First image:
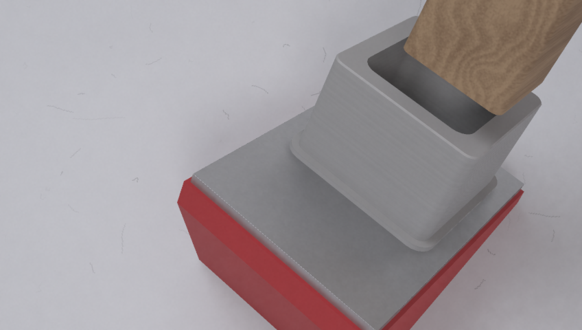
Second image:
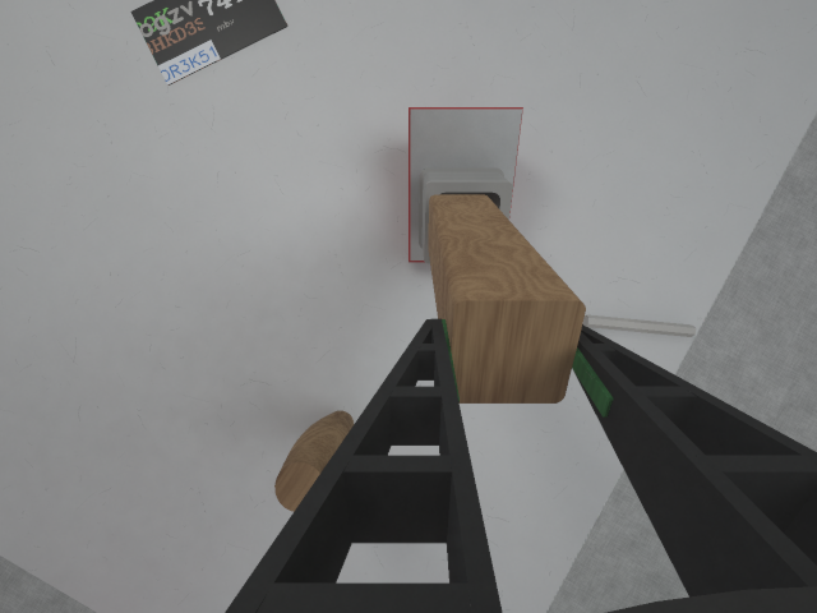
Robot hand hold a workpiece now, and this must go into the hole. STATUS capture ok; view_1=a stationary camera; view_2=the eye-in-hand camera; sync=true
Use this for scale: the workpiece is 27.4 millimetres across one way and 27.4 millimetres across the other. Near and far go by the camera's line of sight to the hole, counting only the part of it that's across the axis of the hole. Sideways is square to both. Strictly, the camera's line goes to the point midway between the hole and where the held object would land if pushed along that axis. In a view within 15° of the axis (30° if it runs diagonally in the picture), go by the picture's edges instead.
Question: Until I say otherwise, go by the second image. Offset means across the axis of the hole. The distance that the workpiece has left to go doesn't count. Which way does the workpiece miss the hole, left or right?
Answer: left
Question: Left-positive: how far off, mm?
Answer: 4 mm
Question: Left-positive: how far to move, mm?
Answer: -4 mm
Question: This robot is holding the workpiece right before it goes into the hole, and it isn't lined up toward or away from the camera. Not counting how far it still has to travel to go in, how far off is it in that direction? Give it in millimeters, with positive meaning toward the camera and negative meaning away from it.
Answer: +5 mm
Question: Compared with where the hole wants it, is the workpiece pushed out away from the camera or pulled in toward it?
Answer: Pulled in
